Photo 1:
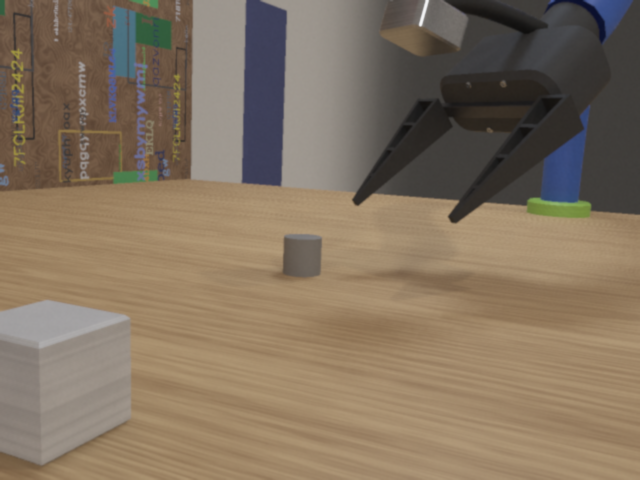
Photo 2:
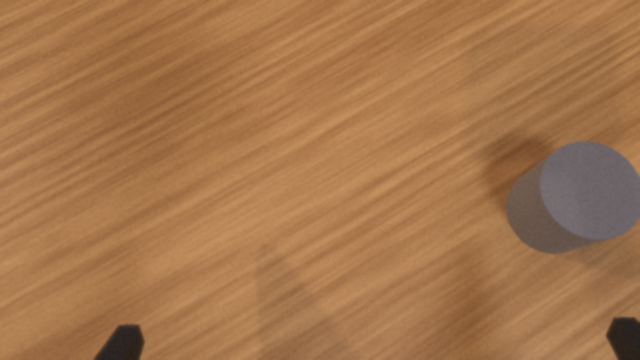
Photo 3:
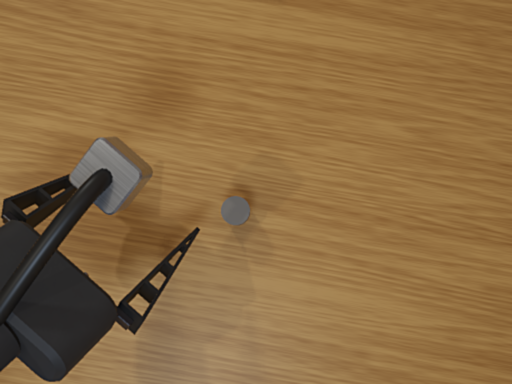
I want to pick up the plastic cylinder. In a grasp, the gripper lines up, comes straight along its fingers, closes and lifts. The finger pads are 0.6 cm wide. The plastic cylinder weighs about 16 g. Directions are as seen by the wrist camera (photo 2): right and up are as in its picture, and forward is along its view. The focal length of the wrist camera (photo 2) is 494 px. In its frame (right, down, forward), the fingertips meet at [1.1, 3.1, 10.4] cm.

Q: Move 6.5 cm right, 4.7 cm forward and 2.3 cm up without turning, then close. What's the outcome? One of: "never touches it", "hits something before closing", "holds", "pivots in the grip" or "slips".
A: holds

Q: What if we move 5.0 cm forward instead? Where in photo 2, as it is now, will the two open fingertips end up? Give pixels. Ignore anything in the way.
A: [199, 284] and [515, 279]

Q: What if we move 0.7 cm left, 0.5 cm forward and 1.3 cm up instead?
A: [118, 269] and [565, 262]

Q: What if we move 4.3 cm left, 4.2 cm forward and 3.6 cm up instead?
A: [46, 166] and [377, 160]

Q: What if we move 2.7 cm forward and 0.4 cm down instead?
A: [179, 315] and [548, 310]

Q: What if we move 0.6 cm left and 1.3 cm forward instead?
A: [136, 316] and [551, 309]
